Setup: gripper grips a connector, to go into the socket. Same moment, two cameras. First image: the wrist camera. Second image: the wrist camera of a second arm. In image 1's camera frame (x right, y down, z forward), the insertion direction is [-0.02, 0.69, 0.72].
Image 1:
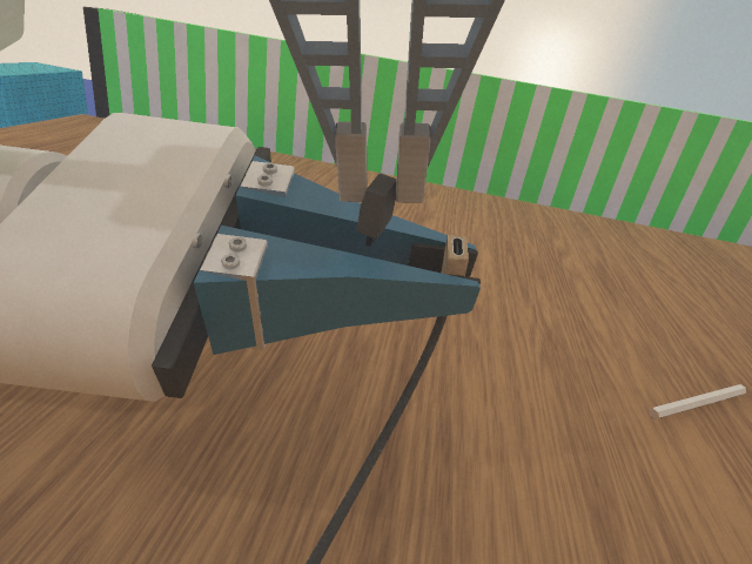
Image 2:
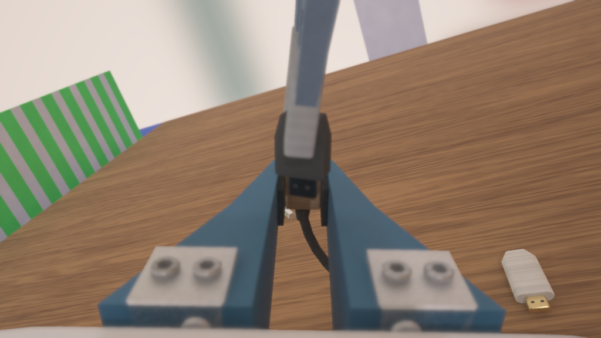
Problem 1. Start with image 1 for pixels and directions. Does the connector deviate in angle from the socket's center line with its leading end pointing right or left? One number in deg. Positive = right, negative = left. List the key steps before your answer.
Leading end at (371, 239)
20 mm back along its center line: (380, 194)
If it were straight, that would be at (372, 193)
The difference has a component of 7.8 px right
At about 3.03 px/mm, that's 7.8 / 3.03 = 2.6 mm
Its tail end leans asin(2.6 / 20) = 7° that way, so its leading end points left
Final answer: -7
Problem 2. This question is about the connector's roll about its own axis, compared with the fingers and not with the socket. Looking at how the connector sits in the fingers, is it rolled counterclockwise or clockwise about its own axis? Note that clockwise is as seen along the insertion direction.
clockwise
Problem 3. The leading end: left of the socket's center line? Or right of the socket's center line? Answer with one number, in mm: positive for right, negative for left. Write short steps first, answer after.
Leading end at (371, 239), socket at (457, 246)
Gap along the axis ≈ 0.4 mm
Pushed straight in, it lands at (371, 240)
Its miss has a component of 86.5 px left
Scale that way ≈ 2.79 px/mm
Offset = 86.5 / 2.79 = 31.0 mm
Final answer: -31.0
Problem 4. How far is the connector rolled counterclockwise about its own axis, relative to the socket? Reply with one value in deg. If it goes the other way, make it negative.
-18
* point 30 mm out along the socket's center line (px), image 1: (471, 174)
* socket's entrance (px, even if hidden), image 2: (303, 149)
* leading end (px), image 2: (302, 195)
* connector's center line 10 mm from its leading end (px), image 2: (302, 163)
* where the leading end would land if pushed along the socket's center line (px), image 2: (302, 196)
